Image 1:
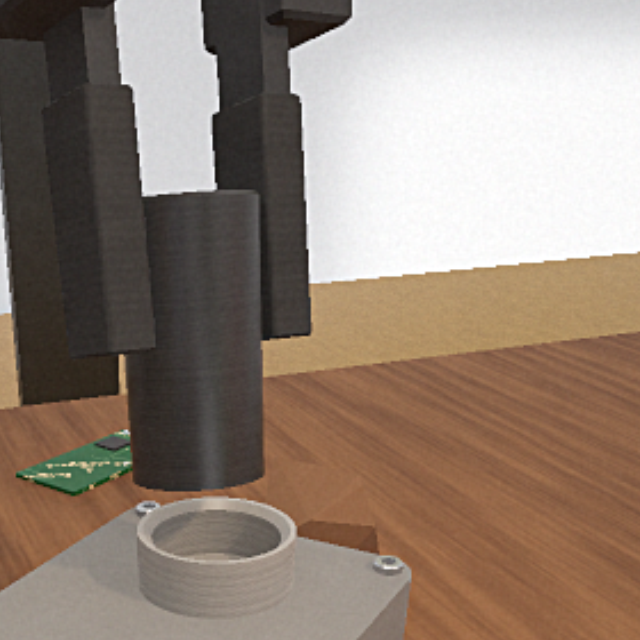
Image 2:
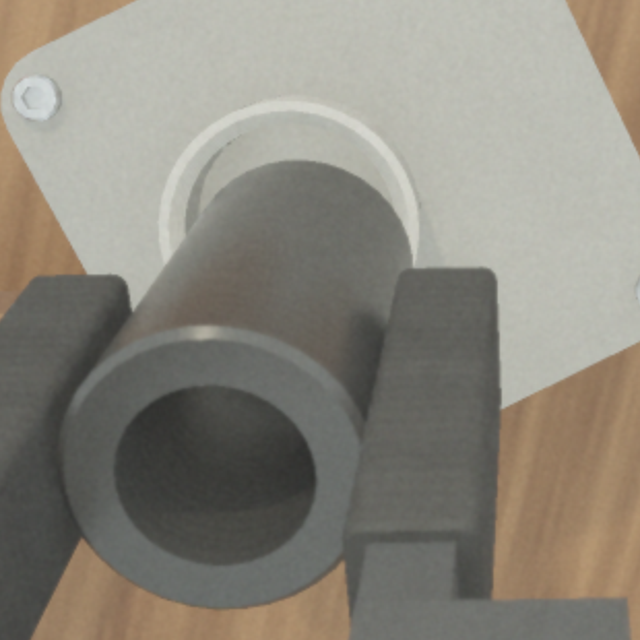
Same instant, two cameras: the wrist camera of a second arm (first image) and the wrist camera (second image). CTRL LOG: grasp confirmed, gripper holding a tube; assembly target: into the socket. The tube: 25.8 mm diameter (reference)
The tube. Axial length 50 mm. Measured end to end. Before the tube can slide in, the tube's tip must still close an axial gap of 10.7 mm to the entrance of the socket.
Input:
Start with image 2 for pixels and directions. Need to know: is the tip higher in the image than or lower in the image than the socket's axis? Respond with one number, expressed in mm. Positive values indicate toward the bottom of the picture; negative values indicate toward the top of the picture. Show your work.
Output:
Tip at (302, 266), socket at (289, 229)
Gap along the axis ≈ 10.7 mm
Pushed straight in, it lands at (310, 251)
Its miss has a component of 21.8 px toward the bottom of the picture
Scale that way ≈ 7.97 px/mm
Offset = 21.8 / 7.97 = 2.7 mm
Answer: 2.7
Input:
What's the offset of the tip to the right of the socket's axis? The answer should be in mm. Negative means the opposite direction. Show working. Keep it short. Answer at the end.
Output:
Tip at (302, 266), socket at (289, 229)
Gap along the axis ≈ 10.7 mm
Pushed straight in, it lands at (310, 251)
Its miss has a component of 20.4 px right
Scale that way ≈ 8.15 px/mm
Offset = 20.4 / 8.15 = 2.5 mm
Answer: 2.5
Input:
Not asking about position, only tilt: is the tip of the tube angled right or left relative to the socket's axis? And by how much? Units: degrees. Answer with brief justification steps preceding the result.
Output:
Tip at (302, 266)
30 mm back along its center line: (257, 374)
If it were straight, that would be at (271, 324)
The difference has a component of 15.9 px left
At about 10.69 px/mm, that's 15.9 / 10.69 = 1.5 mm
Its tail end leans asin(1.5 / 30) = 3° that way, so its tip points right
Answer: Right, 3°
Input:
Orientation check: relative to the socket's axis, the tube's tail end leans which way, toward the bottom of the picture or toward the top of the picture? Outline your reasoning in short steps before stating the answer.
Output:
Tip at (302, 266)
30 mm back along its center line: (257, 374)
If it were straight, that would be at (271, 324)
The difference has a component of 51.4 px toward the bottom of the picture
At about 10.32 px/mm, that's 51.4 / 10.32 = 5.0 mm
Its tail end leans asin(5.0 / 30) = 10° that way, so its tip points toward the top of the picture
Answer: Down
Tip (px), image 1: (198, 476)
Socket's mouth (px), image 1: (216, 528)
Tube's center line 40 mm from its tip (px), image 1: (188, 256)
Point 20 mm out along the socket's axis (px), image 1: (217, 431)
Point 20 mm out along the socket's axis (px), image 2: (270, 257)
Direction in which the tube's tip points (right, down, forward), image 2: [-0.02, -0.30, 0.95]
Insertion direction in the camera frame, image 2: [-0.07, -0.14, 0.99]
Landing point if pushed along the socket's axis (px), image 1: (198, 526)
